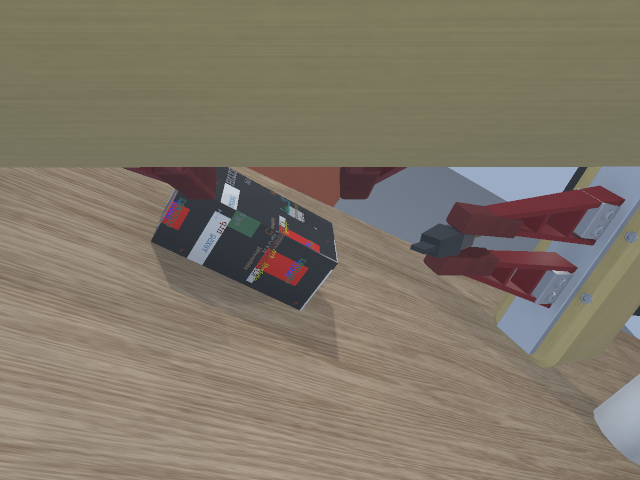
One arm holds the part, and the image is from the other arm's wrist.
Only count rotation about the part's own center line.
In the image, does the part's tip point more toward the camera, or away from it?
toward
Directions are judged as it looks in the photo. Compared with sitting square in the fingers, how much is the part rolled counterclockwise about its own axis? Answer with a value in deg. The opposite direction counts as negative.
+14.1
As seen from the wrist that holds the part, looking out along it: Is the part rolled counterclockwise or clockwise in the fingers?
clockwise
